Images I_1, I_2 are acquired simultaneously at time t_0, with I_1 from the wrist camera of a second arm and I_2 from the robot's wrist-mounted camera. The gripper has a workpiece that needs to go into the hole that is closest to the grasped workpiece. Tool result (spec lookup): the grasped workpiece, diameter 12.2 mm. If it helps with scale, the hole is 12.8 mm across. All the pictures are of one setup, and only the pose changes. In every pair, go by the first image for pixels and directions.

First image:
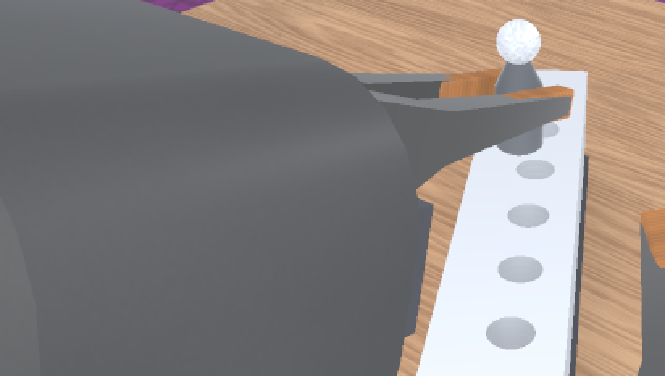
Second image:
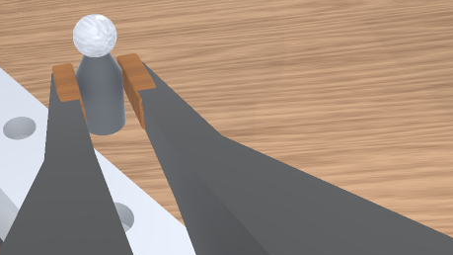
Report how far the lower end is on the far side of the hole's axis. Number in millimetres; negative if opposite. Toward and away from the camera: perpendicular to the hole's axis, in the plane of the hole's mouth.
0.1
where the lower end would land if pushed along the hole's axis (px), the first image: (520, 269)
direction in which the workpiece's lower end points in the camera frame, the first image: [0.02, 0.85, 0.52]

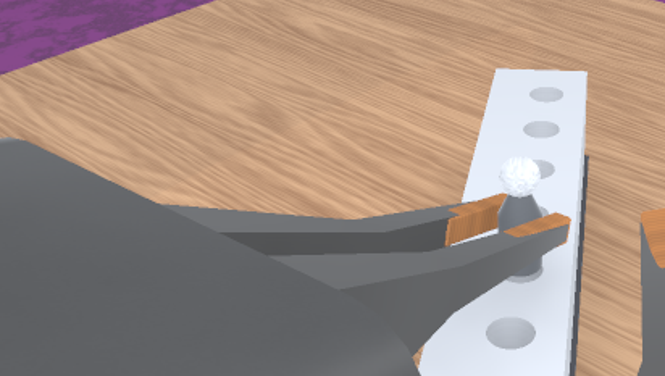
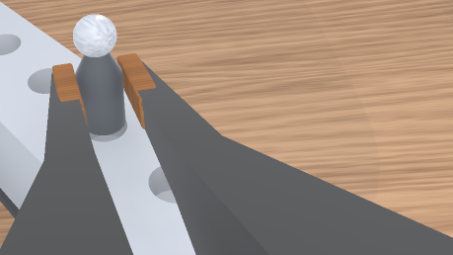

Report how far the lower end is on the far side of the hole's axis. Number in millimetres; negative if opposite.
0.0
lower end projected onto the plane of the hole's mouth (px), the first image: (520, 269)
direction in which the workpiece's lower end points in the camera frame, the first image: [0.01, 0.86, 0.52]
